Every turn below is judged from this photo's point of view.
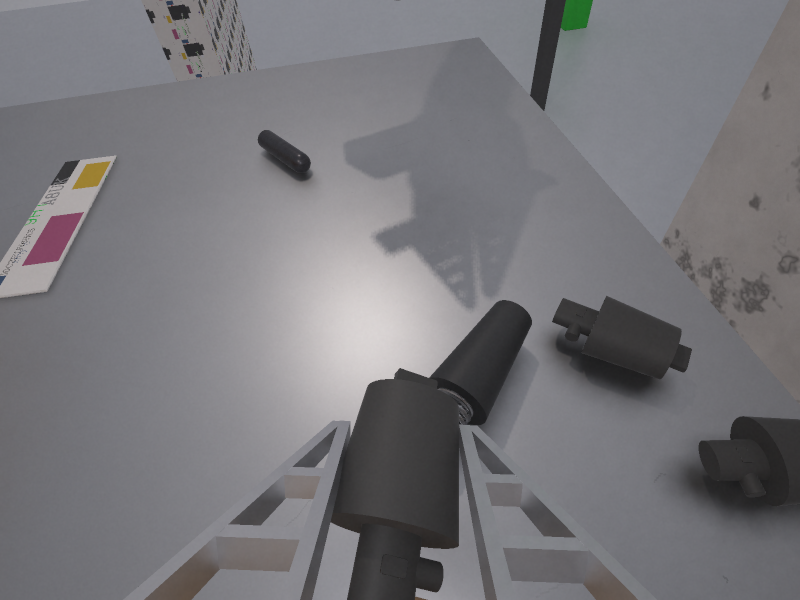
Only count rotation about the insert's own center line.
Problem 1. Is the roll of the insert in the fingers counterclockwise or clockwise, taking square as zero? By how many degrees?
22° clockwise
